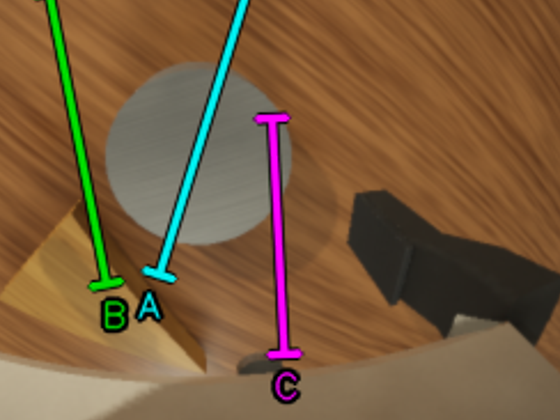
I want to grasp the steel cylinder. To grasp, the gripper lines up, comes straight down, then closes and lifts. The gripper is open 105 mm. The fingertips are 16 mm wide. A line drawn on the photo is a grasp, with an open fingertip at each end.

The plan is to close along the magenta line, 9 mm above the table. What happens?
A finger hits the steel cylinder on the way in.
